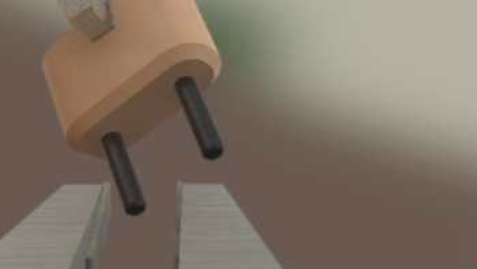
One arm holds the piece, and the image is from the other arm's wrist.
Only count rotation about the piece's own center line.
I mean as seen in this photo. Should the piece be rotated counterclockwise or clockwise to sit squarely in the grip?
clockwise
